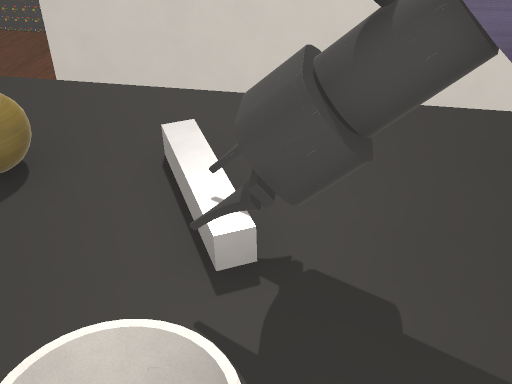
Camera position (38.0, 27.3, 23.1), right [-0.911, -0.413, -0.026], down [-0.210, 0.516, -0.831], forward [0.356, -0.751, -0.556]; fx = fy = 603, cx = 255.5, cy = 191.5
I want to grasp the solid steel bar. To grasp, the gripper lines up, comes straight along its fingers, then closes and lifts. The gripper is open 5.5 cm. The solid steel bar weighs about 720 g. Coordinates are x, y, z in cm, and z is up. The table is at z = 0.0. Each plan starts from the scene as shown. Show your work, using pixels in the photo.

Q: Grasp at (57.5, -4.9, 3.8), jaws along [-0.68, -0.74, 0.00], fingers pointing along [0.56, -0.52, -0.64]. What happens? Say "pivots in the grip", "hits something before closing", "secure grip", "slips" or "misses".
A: Open fingertips: (160, 132) and (236, 116)
Their height above the table: 3.8 cm
Way in: clear.
Between the pads: nothing. They close 1.5 cm to the side of it.
Answer: misses

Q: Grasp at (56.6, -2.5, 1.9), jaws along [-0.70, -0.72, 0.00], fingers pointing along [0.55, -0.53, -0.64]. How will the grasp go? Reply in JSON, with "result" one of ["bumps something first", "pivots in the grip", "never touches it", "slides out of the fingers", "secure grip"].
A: Open fingertips: (156, 176) and (234, 159)
Their height above the table: 1.9 cm
Way in: clear.
The fingers overlap it by 1.3 cm from their tips.
Width at the pads: 2.5 cm
Once gripped, the pads press on it head-on.
Weight: about 720 g
Center of mass: (203, 185)
The pads can hold that.
Answer: {"result": "secure grip"}

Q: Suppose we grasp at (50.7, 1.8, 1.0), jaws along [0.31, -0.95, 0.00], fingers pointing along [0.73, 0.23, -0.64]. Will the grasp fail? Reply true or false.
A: Open fingertips: (242, 263) and (253, 207)
Their height above the table: 1.0 cm
Way in: clear.
The fingers overlap it by 0.9 cm from their tips.
They meet a corner or a slope.
That's too steep for friction to hold.
Answer: true
